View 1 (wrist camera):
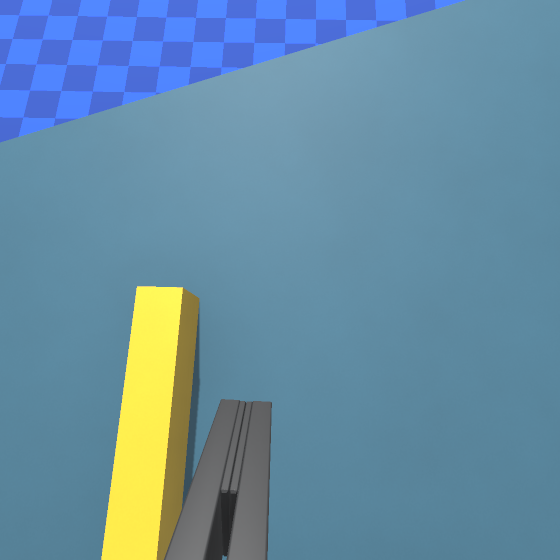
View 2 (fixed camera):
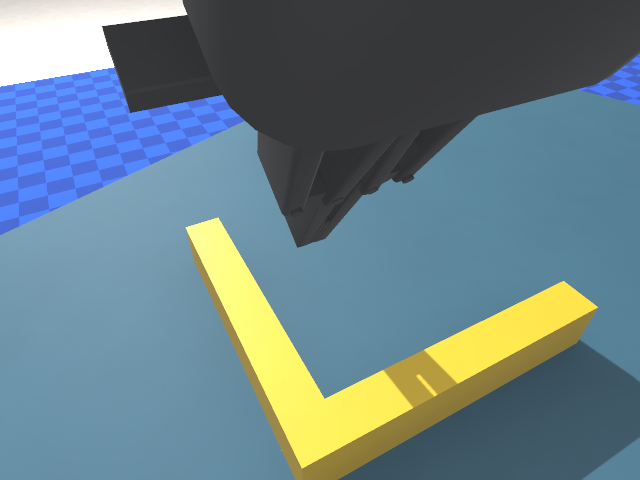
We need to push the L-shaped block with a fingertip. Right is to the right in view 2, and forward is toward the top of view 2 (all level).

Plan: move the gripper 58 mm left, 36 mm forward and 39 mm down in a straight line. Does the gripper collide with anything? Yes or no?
Yes
